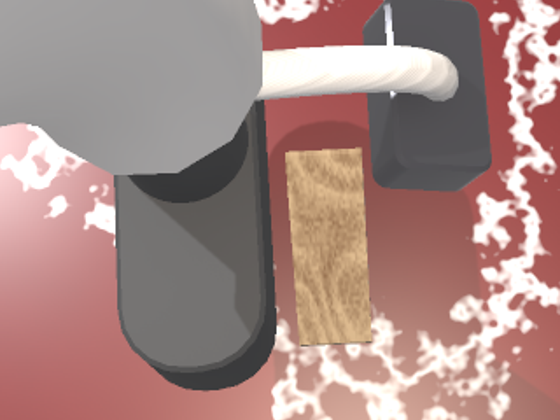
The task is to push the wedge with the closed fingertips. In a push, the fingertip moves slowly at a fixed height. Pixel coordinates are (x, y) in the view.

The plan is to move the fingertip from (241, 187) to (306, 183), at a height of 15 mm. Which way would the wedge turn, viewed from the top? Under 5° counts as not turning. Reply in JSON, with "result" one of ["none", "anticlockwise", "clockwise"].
{"result": "clockwise"}
